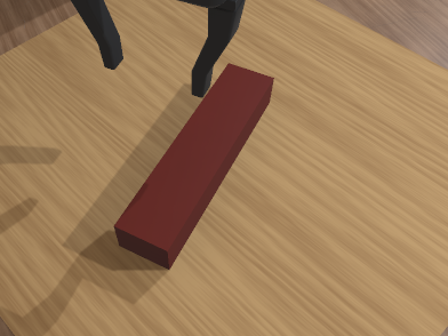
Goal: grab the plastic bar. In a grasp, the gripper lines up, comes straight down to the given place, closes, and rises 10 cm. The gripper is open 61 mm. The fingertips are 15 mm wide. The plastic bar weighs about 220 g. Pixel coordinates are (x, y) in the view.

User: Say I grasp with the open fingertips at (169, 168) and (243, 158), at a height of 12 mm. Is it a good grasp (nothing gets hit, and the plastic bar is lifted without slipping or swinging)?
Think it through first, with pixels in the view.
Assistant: Way in: a finger hits the plastic bar at (159, 164).
Answer: No.
